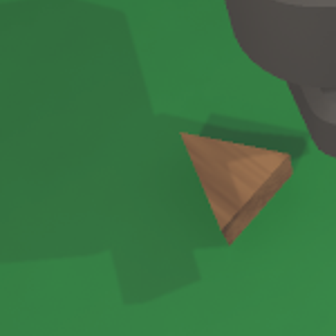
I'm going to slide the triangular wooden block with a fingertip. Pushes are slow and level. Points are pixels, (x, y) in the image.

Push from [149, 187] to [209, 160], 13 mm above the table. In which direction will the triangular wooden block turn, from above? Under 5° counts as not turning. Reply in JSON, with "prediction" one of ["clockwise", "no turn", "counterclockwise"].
{"prediction": "clockwise"}

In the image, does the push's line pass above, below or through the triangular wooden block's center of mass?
Above it

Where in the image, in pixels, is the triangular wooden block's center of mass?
[233, 180]

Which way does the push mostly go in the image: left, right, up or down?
right
